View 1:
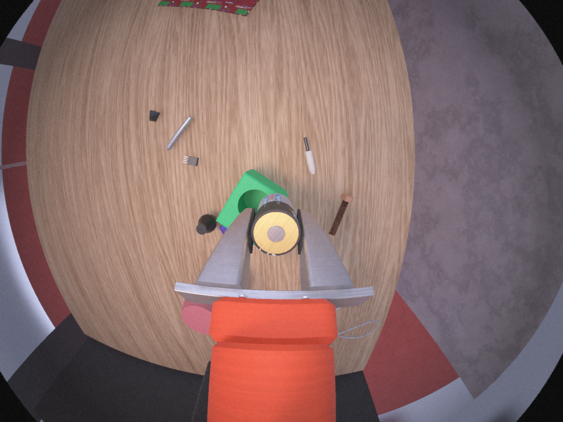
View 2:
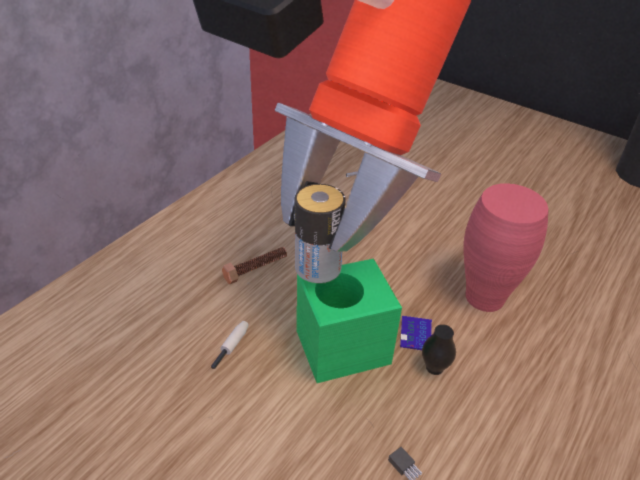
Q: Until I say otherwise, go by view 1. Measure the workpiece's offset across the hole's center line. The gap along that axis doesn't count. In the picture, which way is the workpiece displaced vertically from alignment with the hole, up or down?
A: Down

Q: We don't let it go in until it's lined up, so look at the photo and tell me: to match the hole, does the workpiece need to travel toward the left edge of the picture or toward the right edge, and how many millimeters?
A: Toward the left edge, 21 mm

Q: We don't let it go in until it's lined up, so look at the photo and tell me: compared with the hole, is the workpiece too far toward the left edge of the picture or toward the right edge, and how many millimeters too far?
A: Toward the right edge, 21 mm

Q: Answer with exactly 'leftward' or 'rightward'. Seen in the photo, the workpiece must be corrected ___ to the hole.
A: leftward
